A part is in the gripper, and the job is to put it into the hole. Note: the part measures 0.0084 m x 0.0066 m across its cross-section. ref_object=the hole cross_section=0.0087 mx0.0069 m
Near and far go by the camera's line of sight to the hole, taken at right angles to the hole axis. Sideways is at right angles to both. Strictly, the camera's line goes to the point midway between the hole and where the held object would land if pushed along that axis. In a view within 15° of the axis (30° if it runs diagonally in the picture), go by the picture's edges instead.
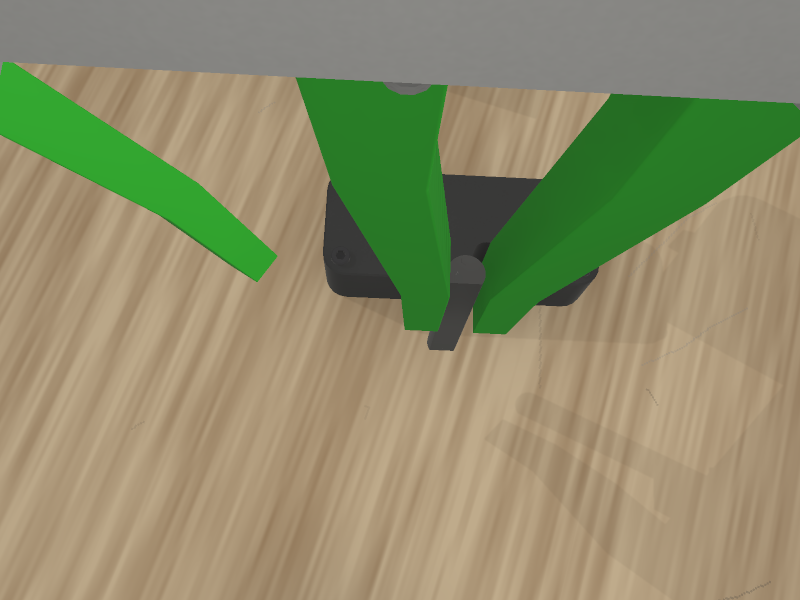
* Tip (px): (441, 342)
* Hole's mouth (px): (487, 255)
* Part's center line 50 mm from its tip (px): (461, 286)
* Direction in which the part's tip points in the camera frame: [-0.04, 0.31, 0.95]
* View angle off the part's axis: 15.7°
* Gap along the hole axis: 2 mm
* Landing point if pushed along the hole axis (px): (441, 343)

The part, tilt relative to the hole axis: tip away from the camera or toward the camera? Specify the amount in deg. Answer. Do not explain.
0.0°

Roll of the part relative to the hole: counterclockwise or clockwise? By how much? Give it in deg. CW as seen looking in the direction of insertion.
0.0°

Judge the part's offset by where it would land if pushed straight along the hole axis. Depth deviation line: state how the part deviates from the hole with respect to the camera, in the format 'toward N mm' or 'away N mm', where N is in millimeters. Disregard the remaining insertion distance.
toward 31 mm

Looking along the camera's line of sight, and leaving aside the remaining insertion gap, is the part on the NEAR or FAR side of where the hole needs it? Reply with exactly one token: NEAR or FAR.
NEAR

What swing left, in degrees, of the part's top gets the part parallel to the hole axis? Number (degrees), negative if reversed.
+0.1
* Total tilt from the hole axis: 0.1°
